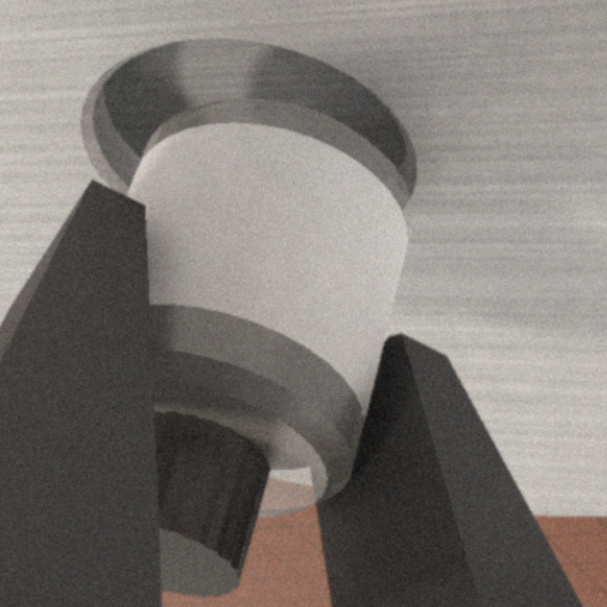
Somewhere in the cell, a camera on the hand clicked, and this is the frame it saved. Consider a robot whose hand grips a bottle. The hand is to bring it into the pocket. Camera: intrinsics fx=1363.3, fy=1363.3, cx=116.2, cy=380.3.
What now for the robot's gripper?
Swing the bottle's rear end 4 degrees right, pivoting on its leading end. Shift the bottle 4 mm left and 2 mm to the near side. Then slide it straight in.
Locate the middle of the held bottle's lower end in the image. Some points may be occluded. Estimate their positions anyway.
[278, 183]
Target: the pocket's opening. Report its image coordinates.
[245, 157]
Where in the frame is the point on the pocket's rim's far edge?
[227, 243]
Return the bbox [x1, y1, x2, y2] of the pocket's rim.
[90, 46, 406, 248]
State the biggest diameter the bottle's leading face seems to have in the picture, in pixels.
238 px
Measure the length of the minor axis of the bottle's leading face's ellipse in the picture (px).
149 px
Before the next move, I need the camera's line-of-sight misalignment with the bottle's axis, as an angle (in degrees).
52 degrees
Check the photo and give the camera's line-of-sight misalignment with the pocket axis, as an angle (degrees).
53 degrees
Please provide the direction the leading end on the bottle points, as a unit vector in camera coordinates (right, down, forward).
[0.29, -0.83, 0.47]
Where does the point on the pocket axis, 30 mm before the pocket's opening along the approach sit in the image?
[188, 395]
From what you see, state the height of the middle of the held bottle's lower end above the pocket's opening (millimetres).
1 mm
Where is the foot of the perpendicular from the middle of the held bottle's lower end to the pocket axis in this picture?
[243, 165]
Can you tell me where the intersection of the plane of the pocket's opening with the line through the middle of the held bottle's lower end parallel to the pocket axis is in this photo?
[280, 175]
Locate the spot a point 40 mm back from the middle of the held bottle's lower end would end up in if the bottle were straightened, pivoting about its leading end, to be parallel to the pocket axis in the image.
[205, 512]
